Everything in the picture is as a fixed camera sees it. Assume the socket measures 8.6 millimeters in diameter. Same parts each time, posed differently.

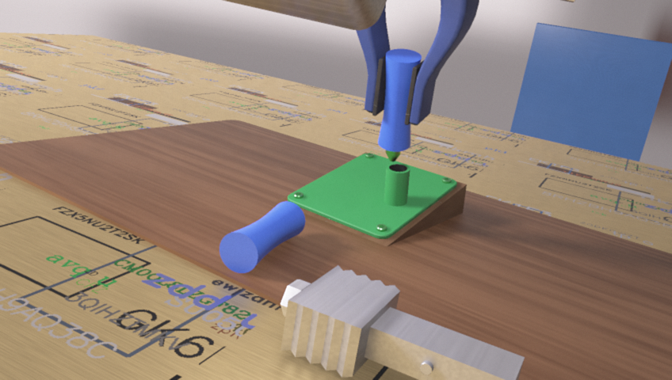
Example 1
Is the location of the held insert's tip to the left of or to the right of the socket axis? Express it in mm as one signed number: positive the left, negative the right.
3
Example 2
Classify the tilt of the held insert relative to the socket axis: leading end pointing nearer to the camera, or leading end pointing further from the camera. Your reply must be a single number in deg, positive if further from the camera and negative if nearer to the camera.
7.4
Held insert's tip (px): [392, 160]
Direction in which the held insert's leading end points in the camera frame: [-0.04, 0.82, 0.57]

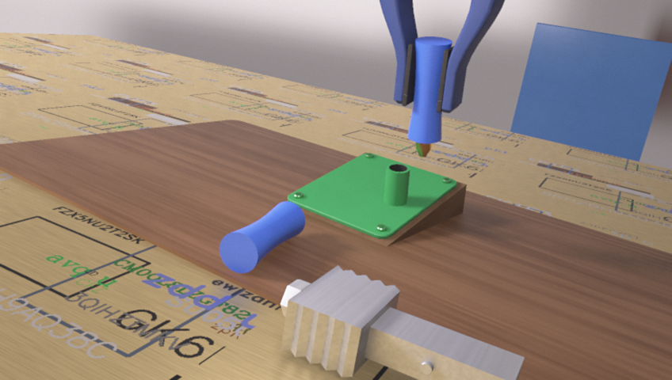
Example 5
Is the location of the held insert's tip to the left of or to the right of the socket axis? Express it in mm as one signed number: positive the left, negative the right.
-11
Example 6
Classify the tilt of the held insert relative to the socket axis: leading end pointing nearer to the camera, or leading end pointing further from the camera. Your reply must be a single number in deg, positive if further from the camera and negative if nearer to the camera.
0.0
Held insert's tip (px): [422, 155]
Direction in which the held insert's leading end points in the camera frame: [-0.02, 0.89, 0.46]

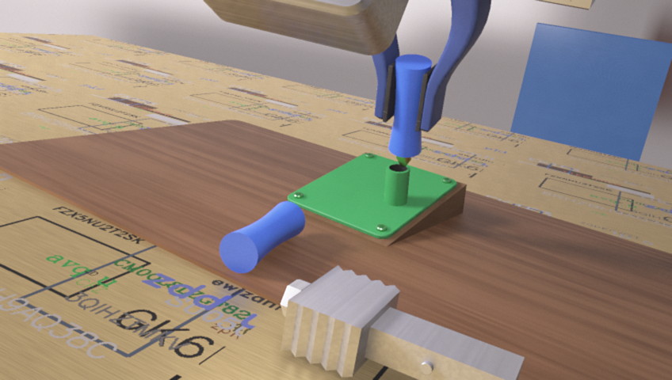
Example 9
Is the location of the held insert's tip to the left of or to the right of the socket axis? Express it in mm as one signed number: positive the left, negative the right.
-2
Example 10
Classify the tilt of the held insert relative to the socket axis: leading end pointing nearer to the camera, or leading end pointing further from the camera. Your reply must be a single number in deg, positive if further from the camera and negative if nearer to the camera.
9.4
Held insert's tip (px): [403, 165]
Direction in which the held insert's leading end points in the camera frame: [-0.02, 0.80, 0.60]
